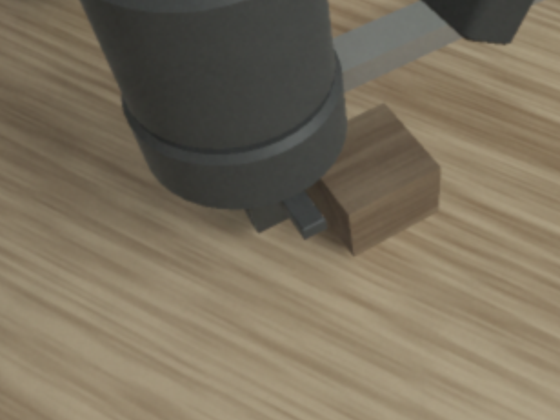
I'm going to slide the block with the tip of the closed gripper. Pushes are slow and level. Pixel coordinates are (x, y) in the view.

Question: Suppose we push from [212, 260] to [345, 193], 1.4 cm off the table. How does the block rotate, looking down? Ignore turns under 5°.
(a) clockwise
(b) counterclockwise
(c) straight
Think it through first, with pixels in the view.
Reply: In the view, it goes mostly right.
The center of mass is at [369, 179].
The push's line passes through the center of mass.
Pushing right, through the center of mass, slides it with almost no turn.
Answer: c
